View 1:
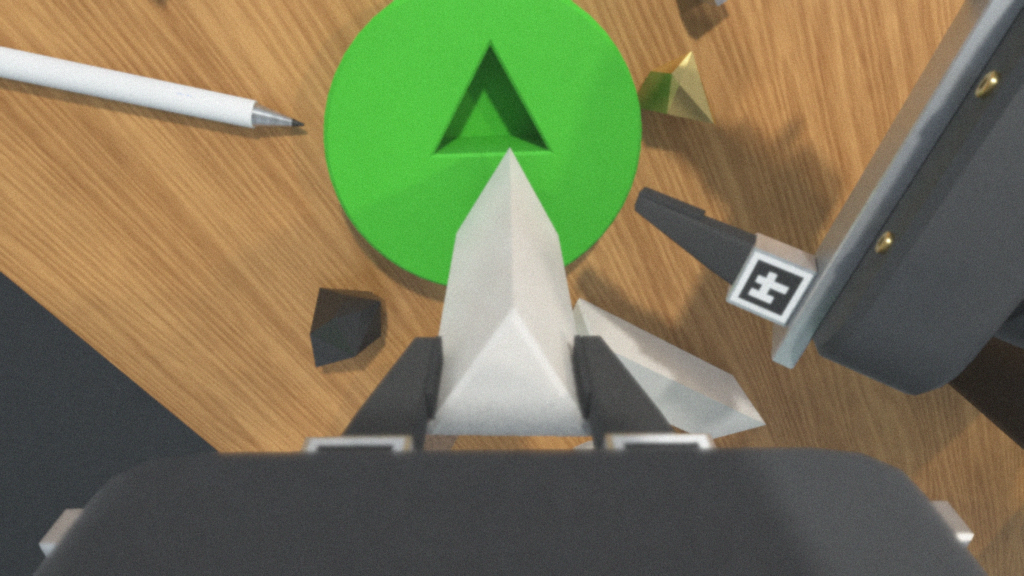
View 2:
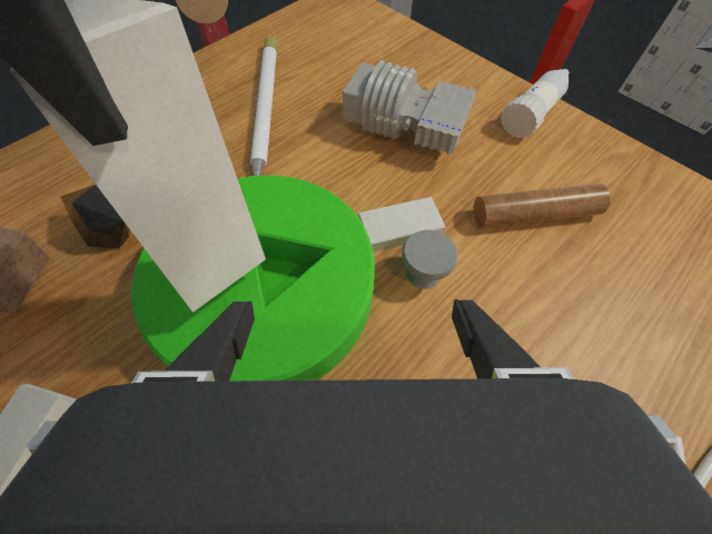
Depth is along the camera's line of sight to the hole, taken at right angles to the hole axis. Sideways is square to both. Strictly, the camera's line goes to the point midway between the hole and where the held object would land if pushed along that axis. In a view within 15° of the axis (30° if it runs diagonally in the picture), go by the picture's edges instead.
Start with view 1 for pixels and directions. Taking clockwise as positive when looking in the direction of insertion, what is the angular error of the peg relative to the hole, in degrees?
2°
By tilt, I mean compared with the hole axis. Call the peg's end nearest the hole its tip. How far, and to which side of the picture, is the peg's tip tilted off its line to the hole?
5° to the right
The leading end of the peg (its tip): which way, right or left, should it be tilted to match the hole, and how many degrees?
Left, 5°
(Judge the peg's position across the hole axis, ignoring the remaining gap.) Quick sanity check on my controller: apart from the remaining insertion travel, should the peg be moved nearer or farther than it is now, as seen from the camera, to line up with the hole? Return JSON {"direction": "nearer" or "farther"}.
{"direction": "nearer"}
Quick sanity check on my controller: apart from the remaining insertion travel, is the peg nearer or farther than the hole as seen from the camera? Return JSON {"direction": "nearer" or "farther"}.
{"direction": "farther"}
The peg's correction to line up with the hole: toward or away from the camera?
Toward
